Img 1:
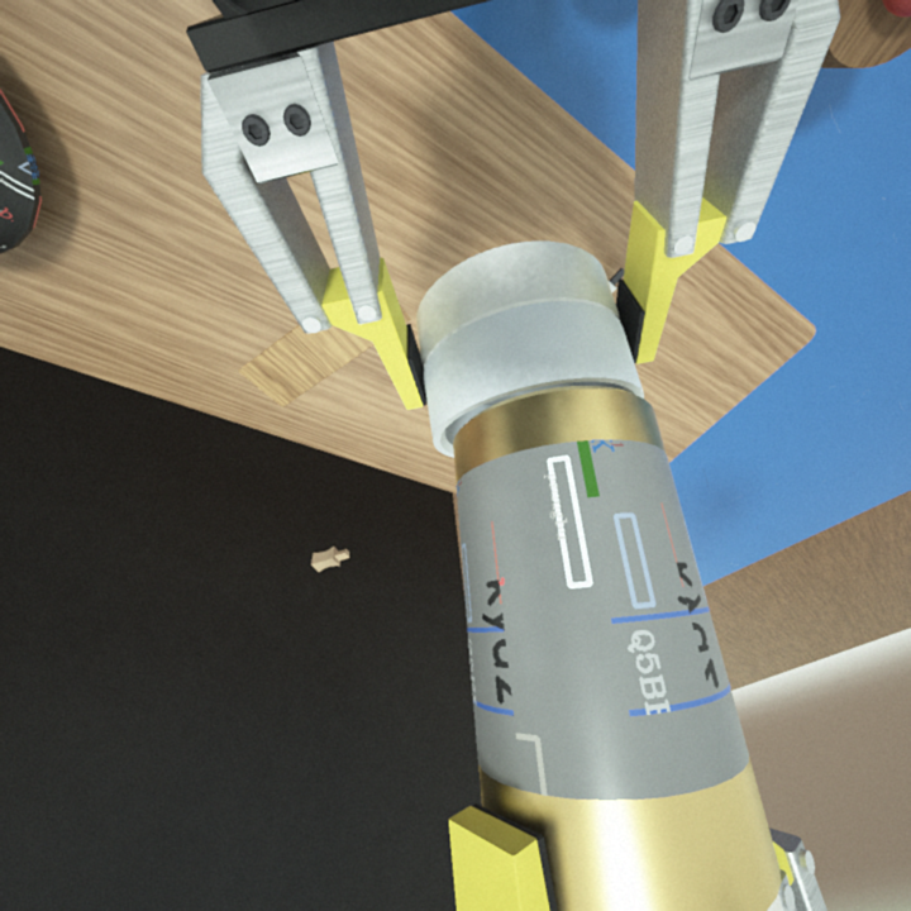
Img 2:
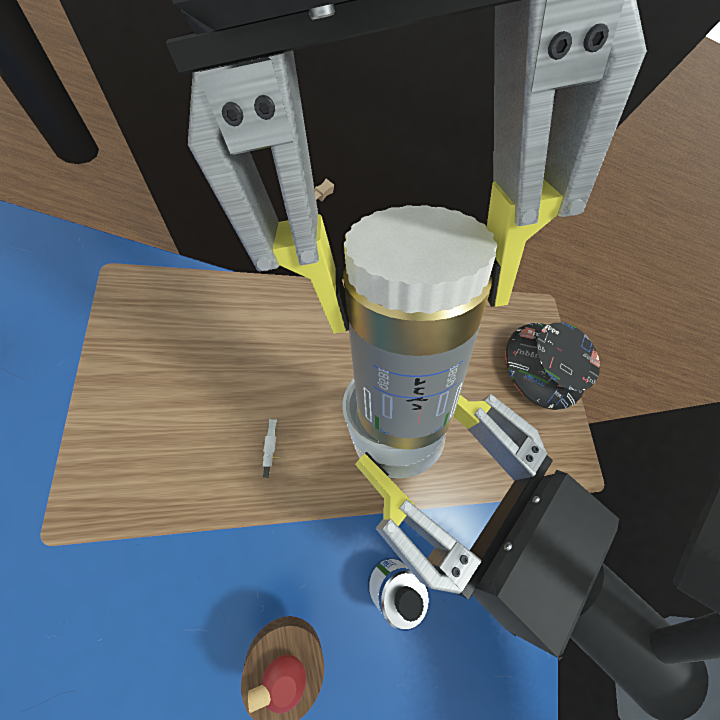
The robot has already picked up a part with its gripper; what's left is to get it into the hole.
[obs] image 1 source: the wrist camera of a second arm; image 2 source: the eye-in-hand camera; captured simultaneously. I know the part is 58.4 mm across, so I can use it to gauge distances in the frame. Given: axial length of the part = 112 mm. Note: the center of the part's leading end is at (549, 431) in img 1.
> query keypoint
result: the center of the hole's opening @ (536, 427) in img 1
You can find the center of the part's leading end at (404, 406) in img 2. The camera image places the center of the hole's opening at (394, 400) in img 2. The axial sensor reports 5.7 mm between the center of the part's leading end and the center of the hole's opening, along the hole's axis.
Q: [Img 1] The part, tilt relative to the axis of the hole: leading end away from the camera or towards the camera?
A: away
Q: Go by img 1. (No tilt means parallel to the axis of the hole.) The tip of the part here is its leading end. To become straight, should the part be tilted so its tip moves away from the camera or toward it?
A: It should be tilted so its tip moves toward the camera.
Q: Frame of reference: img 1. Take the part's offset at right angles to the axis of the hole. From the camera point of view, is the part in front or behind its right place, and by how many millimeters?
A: In front, 10.8 mm
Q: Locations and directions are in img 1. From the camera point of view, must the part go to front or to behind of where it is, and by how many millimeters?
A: To behind, 10.8 mm
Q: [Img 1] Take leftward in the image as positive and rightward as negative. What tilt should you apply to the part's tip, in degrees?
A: 3°
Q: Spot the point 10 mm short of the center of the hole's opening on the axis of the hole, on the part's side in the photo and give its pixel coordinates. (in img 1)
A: (542, 456)
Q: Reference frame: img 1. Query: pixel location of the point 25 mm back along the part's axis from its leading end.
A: (563, 513)
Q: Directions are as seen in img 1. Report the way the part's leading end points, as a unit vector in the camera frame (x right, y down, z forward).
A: [-0.09, -0.93, 0.36]
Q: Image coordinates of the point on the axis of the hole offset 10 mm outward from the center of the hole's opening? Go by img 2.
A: (393, 391)
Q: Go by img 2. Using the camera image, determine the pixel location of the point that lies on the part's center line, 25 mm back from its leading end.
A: (406, 382)
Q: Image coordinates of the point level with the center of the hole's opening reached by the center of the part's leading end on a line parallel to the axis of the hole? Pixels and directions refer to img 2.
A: (405, 411)
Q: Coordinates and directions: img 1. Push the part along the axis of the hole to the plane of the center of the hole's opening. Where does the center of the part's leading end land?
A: (545, 414)
